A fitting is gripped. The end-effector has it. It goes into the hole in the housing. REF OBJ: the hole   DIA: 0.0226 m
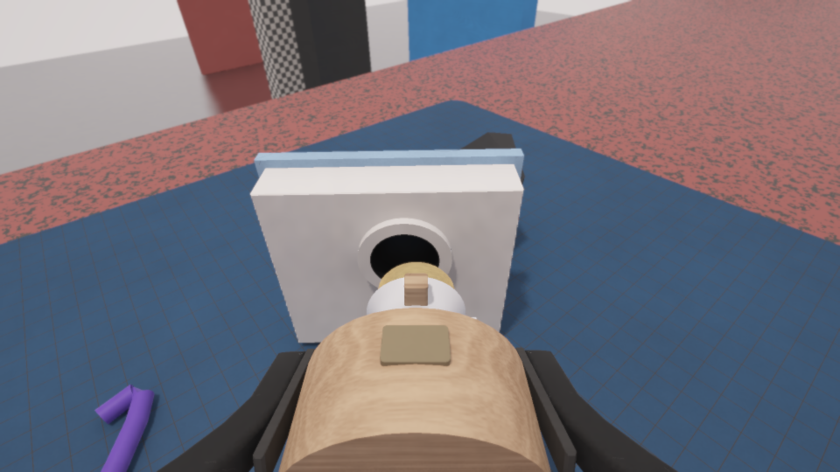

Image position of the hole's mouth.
(404, 261)
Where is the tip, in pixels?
(416, 290)
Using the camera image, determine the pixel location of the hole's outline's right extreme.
(439, 262)
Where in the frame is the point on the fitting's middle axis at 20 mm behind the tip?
(416, 344)
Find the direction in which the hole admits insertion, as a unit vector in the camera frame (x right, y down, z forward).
[-0.01, -0.62, 0.78]
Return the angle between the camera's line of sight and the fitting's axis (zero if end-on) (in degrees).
41
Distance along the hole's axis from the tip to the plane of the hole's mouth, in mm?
15.9 mm
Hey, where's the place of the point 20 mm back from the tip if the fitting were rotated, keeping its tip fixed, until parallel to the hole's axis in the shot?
(416, 348)
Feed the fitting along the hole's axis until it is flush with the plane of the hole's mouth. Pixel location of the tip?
(416, 254)
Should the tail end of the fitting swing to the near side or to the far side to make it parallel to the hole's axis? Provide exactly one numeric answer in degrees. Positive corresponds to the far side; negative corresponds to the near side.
+5
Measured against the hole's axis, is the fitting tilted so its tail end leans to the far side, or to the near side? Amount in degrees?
5° to the near side
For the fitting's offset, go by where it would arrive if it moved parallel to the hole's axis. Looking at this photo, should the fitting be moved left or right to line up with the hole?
It should be moved left.
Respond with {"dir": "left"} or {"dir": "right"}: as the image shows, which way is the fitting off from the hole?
{"dir": "right"}
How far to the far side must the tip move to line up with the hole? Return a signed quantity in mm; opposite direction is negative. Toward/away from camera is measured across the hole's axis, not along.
+3.0
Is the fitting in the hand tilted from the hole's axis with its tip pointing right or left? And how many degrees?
0°
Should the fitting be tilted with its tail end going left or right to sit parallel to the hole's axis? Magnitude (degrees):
0°
